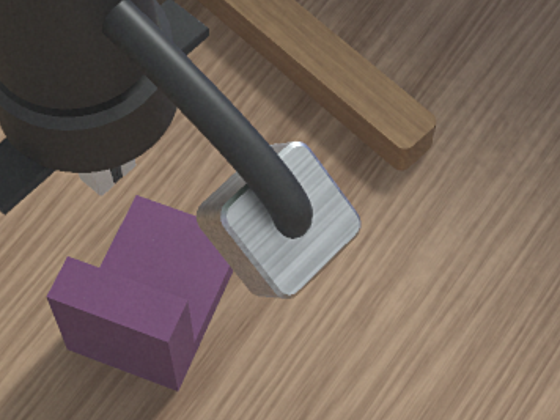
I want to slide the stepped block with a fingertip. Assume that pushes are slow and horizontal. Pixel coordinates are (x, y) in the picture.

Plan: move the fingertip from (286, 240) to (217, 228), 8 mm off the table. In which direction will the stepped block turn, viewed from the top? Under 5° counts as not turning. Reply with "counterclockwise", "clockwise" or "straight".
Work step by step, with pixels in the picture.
In the picture, it goes mostly left.
The center of mass is at (140, 304). Projected to the push's height, it's at (143, 316).
The push's line passes above the center of mass.
Pushing left, above the center of mass, turns it counterclockwise.
Answer: counterclockwise
